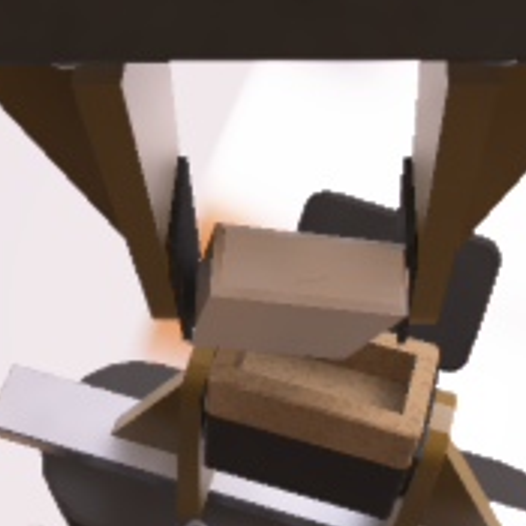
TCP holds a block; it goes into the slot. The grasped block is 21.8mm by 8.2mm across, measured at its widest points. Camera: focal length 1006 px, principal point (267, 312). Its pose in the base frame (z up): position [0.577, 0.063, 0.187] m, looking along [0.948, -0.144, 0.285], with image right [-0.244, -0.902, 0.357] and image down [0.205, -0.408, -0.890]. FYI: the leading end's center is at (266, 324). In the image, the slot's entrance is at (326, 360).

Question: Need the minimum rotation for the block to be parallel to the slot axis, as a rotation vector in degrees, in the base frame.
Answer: [2, 24, -14]

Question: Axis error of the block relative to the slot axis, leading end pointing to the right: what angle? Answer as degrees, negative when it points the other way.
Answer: -9

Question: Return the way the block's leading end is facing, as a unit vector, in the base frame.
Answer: [1.00, -0.08, 0.04]

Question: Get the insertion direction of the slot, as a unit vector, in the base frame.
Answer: [0.88, -0.30, -0.38]

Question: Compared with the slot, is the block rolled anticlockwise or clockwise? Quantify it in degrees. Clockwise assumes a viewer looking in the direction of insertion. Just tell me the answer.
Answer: 15° anticlockwise

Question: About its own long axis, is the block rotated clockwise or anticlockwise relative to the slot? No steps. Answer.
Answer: Anticlockwise

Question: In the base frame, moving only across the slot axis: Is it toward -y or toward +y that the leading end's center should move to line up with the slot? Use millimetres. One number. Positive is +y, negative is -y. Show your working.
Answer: Move to the right ≈ 9.2 mm, along [-0.24, -0.95, 0.19]
Move further from the camera ≈ -0.2 mm, along [0.42, 0.08, 0.91]
y: 9.2 × -0.95 + -0.2 × 0.08 = -8.8 mm
Final answer: -8.8

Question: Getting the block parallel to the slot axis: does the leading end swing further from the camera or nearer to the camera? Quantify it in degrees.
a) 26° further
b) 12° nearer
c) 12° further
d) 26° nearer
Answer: d

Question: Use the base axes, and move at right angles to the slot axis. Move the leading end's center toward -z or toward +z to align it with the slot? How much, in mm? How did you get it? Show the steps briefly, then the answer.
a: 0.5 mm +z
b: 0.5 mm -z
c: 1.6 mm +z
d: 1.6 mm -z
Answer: Move to the right ≈ 9.2 mm, along [-0.24, -0.95, 0.19]
Move further from the camera ≈ -0.2 mm, along [0.42, 0.08, 0.91]
z: 9.2 × 0.19 + -0.2 × 0.91 = 1.6 mm
Final answer: c

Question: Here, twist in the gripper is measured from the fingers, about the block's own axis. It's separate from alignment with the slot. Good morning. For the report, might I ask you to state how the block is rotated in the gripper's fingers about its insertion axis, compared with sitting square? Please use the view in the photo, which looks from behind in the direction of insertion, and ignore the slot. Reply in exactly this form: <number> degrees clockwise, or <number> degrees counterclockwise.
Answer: 3 degrees clockwise

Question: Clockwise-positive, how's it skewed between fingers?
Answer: +3°

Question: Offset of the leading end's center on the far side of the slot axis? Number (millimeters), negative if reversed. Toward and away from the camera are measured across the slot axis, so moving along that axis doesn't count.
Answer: 0.2

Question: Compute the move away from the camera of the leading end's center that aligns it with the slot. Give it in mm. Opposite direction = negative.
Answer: -0.2
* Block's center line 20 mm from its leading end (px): (293, 292)
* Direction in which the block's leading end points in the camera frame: [-0.16, 0.20, 0.97]
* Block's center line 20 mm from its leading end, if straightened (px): (279, 223)
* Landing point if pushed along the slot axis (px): (263, 348)
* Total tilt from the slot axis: 28°
